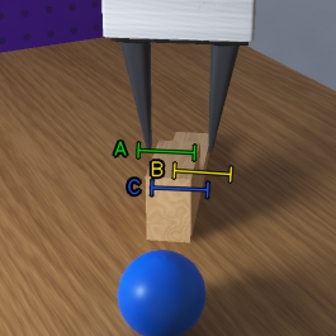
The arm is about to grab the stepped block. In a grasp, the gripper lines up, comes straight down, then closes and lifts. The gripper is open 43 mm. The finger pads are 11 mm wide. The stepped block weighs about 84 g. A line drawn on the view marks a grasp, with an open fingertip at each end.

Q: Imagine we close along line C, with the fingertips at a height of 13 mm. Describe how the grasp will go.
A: It's held firmly, and lifts cleanly.
